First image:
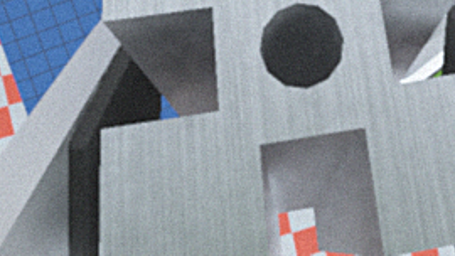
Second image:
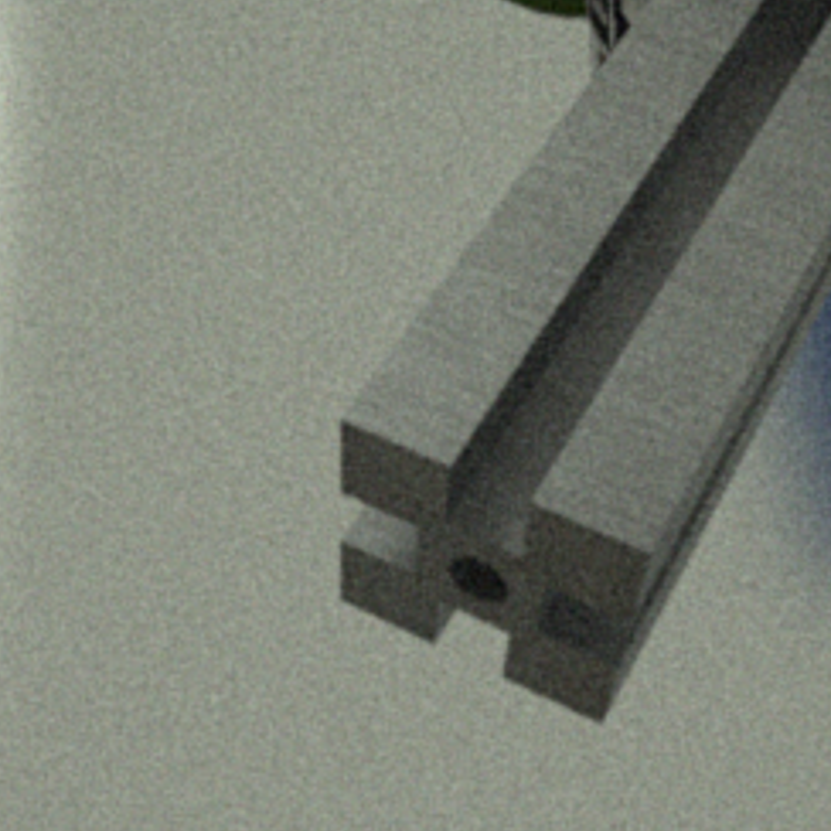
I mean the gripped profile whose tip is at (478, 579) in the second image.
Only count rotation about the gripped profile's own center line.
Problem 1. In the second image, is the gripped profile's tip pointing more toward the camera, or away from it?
Toward

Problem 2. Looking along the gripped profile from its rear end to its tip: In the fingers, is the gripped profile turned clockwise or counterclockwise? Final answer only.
Counterclockwise
